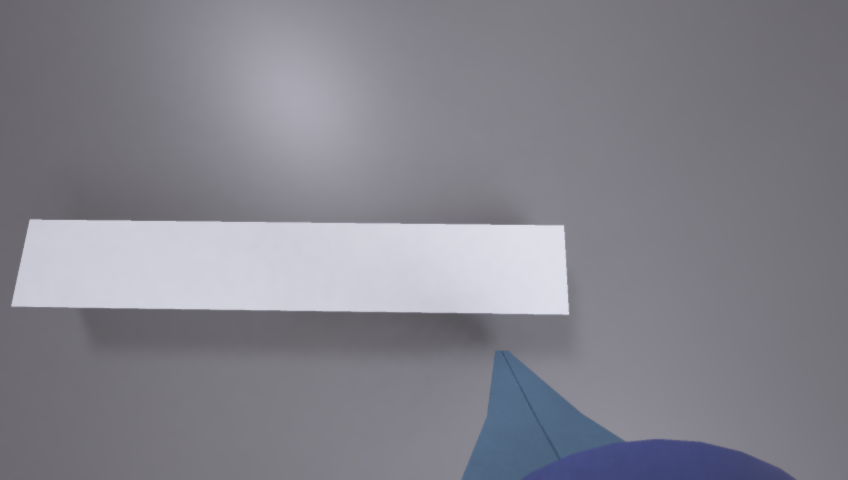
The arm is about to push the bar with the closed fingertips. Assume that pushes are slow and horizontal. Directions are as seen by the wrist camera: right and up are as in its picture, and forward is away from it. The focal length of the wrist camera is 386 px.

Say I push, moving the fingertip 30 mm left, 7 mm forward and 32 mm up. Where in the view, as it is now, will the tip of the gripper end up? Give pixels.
[416, 263]

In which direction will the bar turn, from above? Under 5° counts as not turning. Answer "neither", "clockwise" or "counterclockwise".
counterclockwise

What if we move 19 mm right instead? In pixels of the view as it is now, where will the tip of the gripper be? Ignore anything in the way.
[555, 354]

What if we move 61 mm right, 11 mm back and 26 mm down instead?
[694, 445]

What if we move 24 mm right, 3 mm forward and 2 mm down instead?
[564, 357]

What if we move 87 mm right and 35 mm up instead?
[745, 256]
